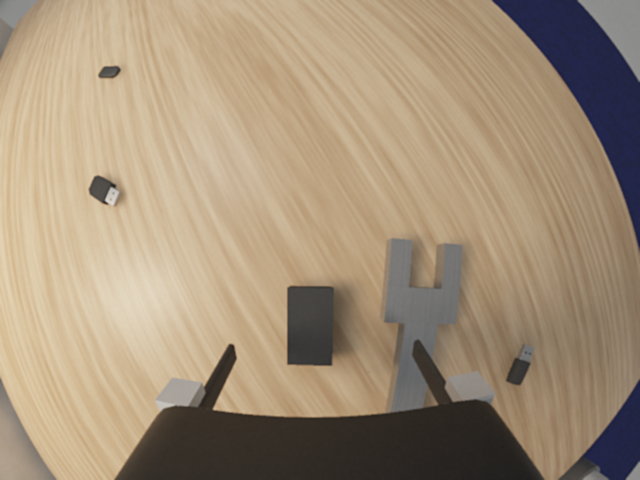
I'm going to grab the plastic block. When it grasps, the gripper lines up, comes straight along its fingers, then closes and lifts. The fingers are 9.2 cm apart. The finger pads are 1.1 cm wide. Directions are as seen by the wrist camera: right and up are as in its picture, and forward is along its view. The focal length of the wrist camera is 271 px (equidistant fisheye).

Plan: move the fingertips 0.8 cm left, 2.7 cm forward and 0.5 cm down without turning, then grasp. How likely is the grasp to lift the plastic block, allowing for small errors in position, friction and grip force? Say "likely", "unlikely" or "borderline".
likely

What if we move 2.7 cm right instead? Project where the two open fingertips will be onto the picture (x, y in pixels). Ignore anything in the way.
[288, 354] and [457, 342]

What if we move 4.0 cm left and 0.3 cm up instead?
[170, 338] and [335, 346]
